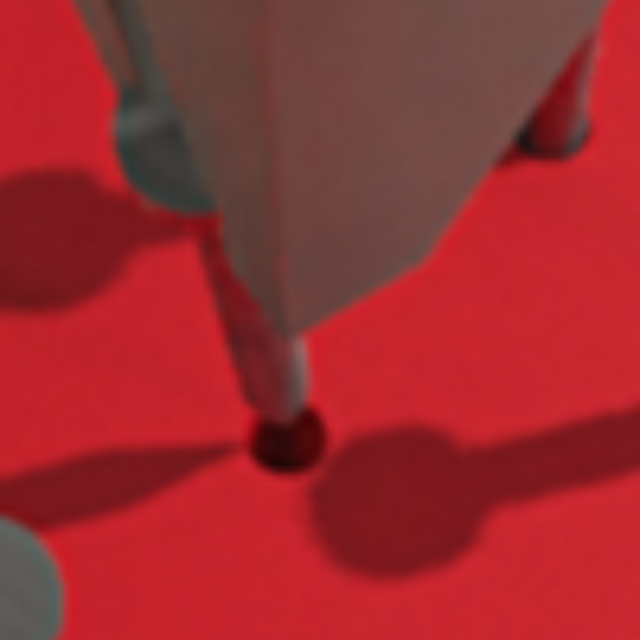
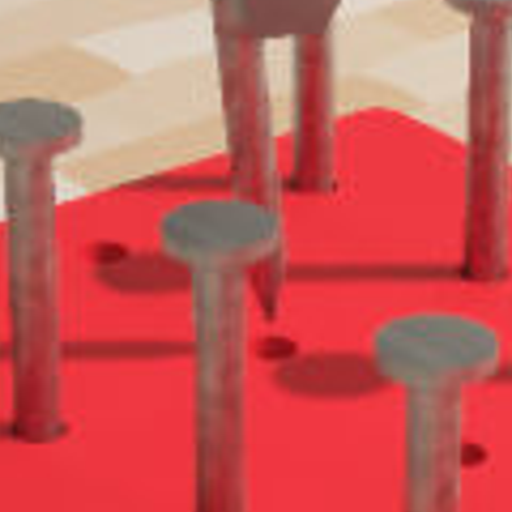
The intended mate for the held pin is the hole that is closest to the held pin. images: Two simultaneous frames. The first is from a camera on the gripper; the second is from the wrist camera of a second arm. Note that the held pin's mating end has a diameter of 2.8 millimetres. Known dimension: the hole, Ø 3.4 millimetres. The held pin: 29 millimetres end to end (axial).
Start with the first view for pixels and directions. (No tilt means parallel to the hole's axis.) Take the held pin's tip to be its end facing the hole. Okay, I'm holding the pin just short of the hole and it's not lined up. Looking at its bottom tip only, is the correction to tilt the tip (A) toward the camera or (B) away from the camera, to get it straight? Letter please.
A
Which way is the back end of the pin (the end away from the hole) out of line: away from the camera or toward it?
Toward it
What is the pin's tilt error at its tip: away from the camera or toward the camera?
The tip is off by 3° away from the camera.
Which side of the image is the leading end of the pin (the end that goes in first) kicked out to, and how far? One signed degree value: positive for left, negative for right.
-5°
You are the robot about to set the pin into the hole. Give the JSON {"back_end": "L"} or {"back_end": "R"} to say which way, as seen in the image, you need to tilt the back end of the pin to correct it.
{"back_end": "R"}
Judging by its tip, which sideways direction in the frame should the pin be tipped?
Left
